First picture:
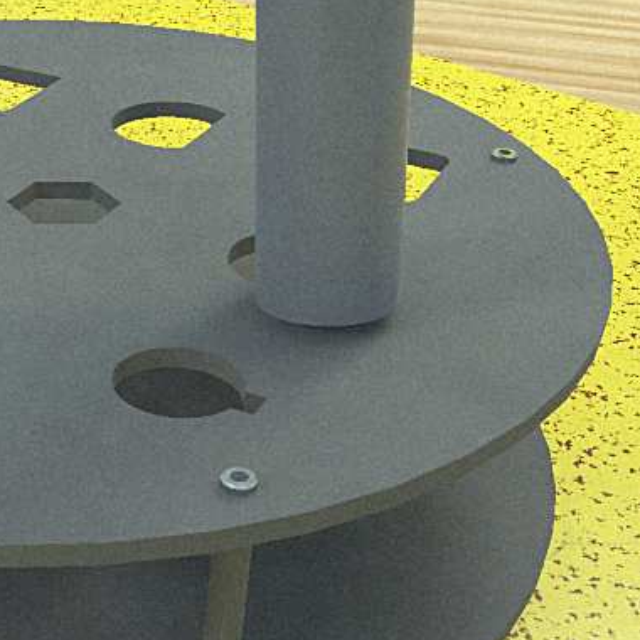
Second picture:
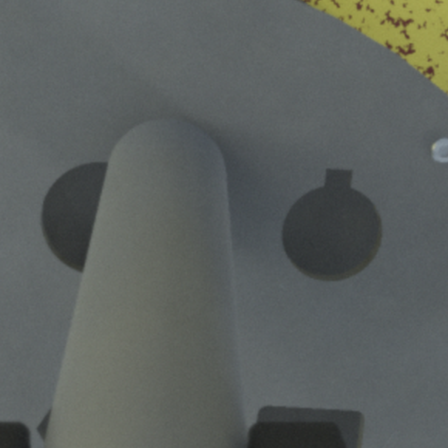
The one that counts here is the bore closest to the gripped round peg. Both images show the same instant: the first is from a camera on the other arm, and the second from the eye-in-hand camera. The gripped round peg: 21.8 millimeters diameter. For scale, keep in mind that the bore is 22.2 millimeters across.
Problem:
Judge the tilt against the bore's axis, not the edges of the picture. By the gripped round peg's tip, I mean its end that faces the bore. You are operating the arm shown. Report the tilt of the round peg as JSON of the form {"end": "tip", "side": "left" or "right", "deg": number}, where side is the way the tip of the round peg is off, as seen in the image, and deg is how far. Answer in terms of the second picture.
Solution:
{"end": "tip", "side": "right", "deg": 3}
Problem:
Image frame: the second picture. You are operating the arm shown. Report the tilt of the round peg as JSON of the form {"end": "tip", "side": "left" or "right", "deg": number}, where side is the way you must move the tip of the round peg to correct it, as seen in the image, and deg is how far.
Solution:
{"end": "tip", "side": "left", "deg": 3}
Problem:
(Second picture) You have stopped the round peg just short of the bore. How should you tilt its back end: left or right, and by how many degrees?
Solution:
Right, 3°
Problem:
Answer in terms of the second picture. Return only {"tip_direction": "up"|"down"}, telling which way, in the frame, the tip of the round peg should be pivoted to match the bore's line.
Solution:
{"tip_direction": "down"}
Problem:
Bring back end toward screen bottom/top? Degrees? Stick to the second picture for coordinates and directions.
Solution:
Toward screen top, 7°
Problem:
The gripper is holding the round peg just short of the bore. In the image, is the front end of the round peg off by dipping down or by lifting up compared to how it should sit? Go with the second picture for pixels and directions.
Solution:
up
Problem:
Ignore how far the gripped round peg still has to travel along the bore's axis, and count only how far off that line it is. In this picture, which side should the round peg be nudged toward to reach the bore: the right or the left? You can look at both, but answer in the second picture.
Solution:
It should be nudged toward the left.
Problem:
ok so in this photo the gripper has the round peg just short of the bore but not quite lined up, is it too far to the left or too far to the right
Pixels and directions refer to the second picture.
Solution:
too far to the right
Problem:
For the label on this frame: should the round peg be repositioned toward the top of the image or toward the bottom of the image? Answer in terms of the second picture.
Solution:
Bottom
